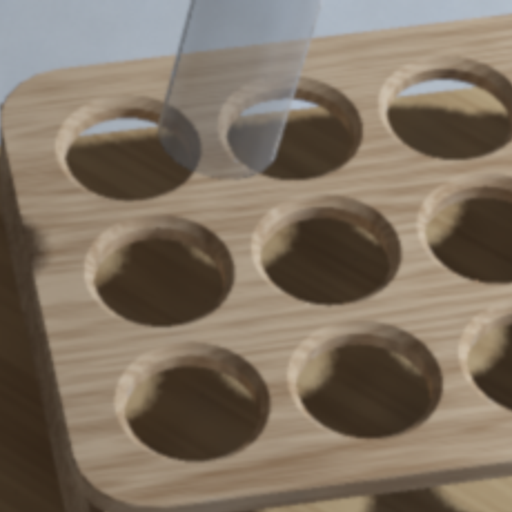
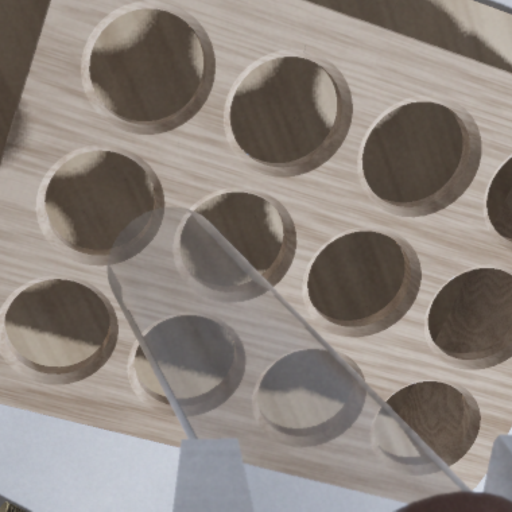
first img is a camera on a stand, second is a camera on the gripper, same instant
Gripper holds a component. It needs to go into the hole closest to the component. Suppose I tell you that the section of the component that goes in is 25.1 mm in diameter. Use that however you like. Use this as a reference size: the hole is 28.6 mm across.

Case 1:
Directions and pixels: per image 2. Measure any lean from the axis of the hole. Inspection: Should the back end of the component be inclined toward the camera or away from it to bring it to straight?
The back end should be inclined 2.2° toward the camera.
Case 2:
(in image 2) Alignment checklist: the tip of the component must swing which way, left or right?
right
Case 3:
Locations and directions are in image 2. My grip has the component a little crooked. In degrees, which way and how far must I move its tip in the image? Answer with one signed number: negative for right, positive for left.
-10.3°
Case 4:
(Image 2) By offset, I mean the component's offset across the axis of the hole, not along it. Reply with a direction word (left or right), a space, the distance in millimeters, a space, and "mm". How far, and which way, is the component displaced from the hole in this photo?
right 11.8 mm
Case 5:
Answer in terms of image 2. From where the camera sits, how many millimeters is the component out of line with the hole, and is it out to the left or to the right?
11.8 mm, to the right
